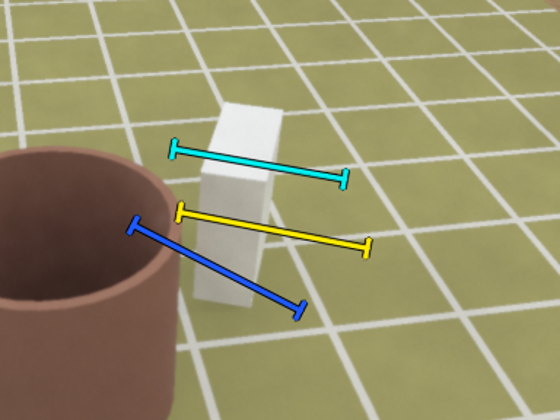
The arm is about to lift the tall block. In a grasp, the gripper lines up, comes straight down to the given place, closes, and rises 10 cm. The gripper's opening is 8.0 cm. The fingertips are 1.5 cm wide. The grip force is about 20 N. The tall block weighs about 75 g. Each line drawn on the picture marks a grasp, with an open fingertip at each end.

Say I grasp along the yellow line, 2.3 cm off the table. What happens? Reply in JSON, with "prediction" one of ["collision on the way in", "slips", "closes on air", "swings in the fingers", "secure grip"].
{"prediction": "secure grip"}
